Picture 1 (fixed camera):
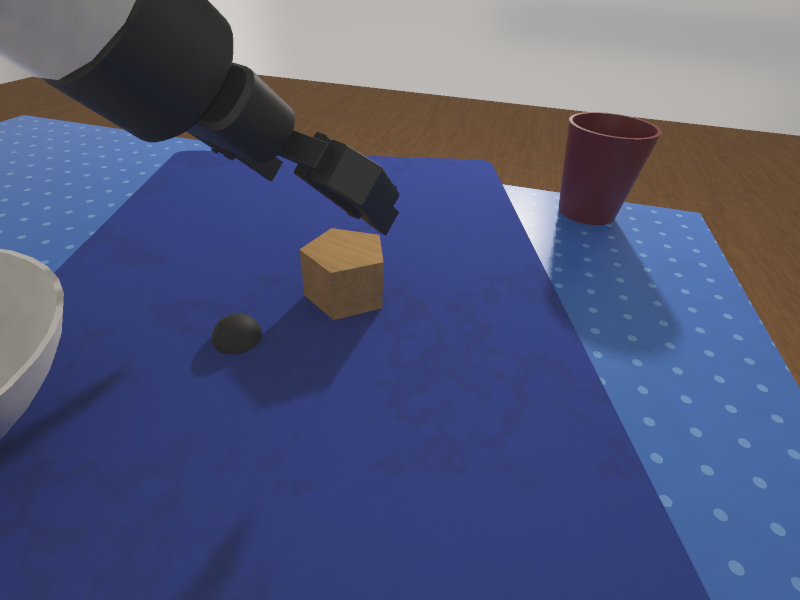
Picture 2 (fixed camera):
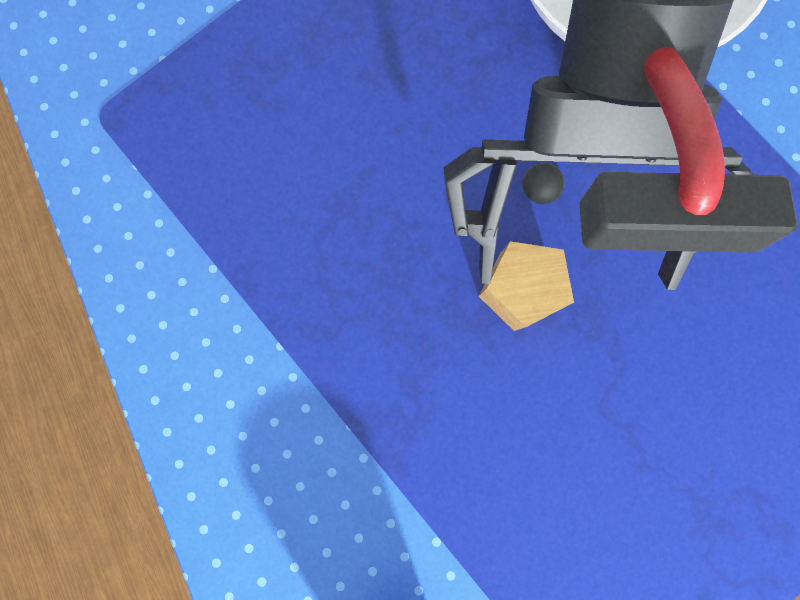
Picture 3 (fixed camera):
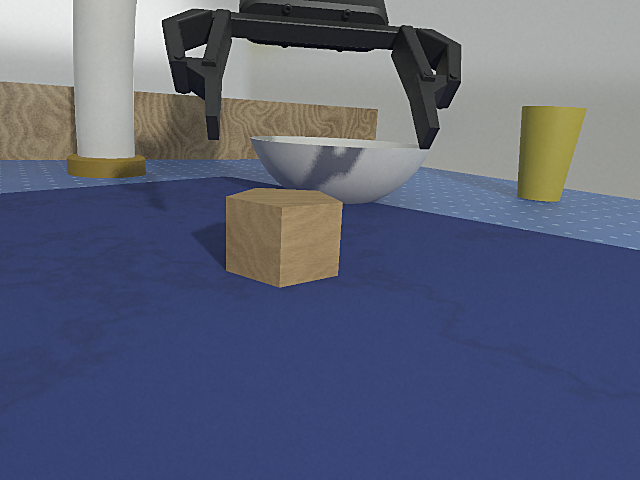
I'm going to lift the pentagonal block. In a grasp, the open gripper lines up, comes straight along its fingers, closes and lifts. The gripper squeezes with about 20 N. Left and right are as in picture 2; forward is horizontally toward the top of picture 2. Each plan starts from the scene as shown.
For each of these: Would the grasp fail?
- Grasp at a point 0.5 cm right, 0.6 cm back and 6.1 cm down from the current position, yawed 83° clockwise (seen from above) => No
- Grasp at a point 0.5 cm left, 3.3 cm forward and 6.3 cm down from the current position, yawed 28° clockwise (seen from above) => Yes
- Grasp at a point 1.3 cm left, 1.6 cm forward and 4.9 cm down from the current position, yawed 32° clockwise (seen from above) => No
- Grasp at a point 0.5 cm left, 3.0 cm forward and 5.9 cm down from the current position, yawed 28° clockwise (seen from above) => Yes
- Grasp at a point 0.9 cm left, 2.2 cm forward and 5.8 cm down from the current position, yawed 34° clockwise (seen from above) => Yes
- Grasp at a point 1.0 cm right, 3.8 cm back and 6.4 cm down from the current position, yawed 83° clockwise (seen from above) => Yes
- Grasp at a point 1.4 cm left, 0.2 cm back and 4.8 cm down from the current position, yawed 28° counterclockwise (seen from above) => No
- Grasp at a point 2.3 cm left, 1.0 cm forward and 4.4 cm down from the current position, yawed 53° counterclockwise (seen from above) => No
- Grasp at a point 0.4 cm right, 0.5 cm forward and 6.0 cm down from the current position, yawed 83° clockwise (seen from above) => No
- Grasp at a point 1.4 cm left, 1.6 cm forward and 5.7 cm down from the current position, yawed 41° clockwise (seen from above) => No
